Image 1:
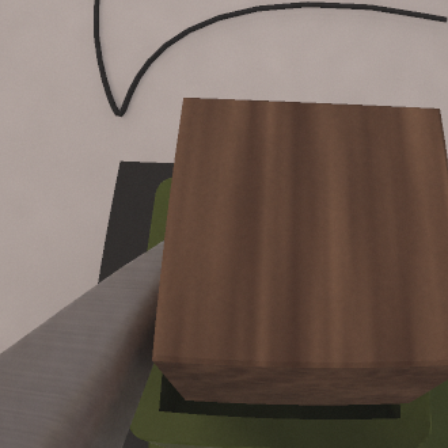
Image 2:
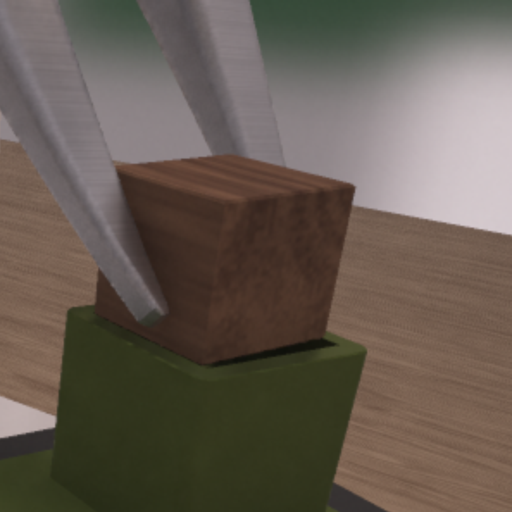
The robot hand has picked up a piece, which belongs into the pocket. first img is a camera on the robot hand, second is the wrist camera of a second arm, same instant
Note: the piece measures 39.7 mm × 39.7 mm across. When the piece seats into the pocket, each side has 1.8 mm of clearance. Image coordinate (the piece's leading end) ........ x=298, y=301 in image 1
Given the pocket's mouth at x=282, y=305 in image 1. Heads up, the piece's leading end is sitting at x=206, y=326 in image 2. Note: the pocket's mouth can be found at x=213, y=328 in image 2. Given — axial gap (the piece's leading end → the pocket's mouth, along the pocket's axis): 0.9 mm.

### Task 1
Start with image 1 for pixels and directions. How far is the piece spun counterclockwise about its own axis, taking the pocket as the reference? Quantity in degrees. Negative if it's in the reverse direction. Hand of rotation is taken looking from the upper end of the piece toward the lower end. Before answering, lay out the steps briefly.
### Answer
Across its lower end, its midline runs from x=196, y=297 to x=398, y=302
Matched to the pocket, that would run from x=196, y=296 to x=399, y=303
So it's rolled about 1° counterclockwise
=> 1
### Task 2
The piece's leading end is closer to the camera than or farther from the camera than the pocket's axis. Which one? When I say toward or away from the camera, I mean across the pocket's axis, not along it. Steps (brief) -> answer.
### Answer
Image 1: lower end at x=298, y=301, pocket at x=282, y=305
Image 2: lower end at x=206, y=326, pocket at x=213, y=328
Let g be the gap along the axis, d the offset away from image 1's camera, and s the offset to the right in image 1
s ≈ 3.0 mm
In image 1 it looks 0.8 mm out along the axis: 0.29 g + 0.96 d - 0.04 s = 0.8
In image 2 it looks 0.2 mm out along the axis: 0.96 g - 0.21 d - 0.21 s = 0.2
Solving: g = 1.0 mm, d = 0.7 mm
=> farther
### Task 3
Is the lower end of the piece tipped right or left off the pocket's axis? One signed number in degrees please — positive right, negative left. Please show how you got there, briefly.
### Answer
Lower end at x=298, y=301
30 mm back along its center line: x=311, y=238
If it were straight, that would be at x=302, y=238
The difference has a component of 8.5 px right
At about 7.03 px/mm, that's 8.5 / 7.03 = 1.2 mm
Its upper end leans asin(1.2 / 30) = 2° that way, so its lower end points left
=> -2
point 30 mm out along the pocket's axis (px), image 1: x=281, y=244
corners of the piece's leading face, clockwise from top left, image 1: x=204, y=206, x=392, y=212, x=404, y=400, x=189, y=397
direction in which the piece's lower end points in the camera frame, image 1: [-0.07, 0.56, 0.82]
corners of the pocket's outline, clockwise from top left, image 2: x=92, y=312, x=218, y=295, x=340, y=345, x=206, y=368
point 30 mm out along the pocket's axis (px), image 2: x=235, y=205
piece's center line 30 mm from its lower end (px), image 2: x=224, y=202
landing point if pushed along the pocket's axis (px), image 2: x=206, y=330
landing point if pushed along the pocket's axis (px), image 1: x=298, y=302
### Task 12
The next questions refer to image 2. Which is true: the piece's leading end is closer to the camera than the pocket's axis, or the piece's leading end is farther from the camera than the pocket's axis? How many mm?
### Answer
closer, 2.6 mm
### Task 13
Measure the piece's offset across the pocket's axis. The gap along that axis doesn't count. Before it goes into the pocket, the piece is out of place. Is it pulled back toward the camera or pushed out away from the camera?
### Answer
Pulled back
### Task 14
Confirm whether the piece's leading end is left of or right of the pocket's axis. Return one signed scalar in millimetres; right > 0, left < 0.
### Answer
-1.7
